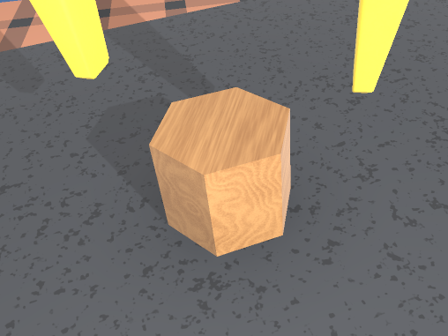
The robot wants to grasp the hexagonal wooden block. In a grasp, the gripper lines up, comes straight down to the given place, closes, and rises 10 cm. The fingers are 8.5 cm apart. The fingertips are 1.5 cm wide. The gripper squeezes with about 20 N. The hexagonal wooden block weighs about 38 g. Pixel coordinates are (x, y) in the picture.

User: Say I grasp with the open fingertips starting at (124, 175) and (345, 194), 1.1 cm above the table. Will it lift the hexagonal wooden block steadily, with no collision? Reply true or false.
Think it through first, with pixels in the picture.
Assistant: Way in: clear.
The fingers overlap it by 2.7 cm from their tips.
Width at the pads: 4.3 cm
Once gripped, the pads press on it head-on.
Weight: about 38 g
Center of mass: (227, 168), 0.0 cm horizontally from the middle of where it's gripped
The pads can hold that.
Answer: true
